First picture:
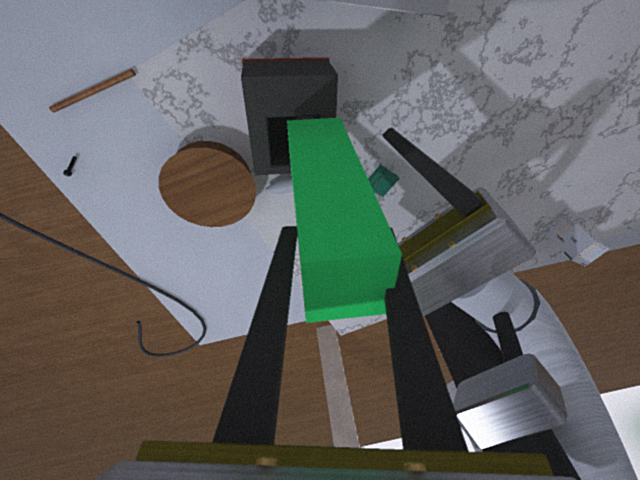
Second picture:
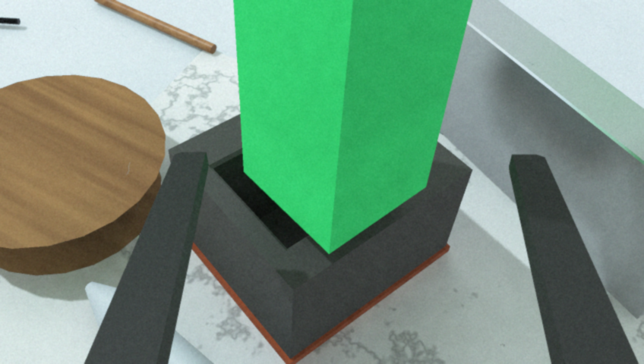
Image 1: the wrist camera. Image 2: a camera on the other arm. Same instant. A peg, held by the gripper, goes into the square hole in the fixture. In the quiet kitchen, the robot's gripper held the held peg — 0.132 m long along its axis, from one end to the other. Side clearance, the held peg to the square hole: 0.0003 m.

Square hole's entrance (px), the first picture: [294, 142]
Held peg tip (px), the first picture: [314, 144]
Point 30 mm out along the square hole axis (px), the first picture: [298, 162]
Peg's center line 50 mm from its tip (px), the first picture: [323, 181]
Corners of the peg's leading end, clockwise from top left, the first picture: [287, 120], [340, 117], [339, 165], [291, 169]
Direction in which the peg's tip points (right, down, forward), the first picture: [-0.12, -0.66, 0.75]
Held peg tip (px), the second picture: [334, 179]
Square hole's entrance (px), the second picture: [298, 175]
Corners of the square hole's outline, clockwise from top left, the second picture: [212, 166], [308, 115], [384, 185], [287, 246]
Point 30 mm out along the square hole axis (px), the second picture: [301, 100]
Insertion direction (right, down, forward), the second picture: [-0.06, 0.64, 0.76]
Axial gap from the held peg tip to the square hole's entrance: 9.6 mm
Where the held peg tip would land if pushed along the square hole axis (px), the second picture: [332, 200]
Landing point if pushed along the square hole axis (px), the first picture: [312, 138]
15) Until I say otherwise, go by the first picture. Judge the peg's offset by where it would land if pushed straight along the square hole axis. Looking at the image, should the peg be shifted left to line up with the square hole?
Yes
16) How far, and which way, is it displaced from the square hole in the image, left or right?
13.4 mm right
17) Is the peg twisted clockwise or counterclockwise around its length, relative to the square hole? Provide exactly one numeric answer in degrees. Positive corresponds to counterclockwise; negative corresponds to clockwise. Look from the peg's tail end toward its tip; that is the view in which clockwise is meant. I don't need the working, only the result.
1
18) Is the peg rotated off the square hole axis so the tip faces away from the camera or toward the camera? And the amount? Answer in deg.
Away, 1°
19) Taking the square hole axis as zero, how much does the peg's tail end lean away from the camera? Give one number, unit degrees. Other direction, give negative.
-1
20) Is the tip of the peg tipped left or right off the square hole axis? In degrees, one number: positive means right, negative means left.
1
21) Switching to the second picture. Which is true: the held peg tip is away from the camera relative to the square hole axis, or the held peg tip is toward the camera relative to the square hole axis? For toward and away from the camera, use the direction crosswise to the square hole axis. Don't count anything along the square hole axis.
Toward
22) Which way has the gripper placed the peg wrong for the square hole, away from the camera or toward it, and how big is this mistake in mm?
Toward the camera, 8.5 mm.
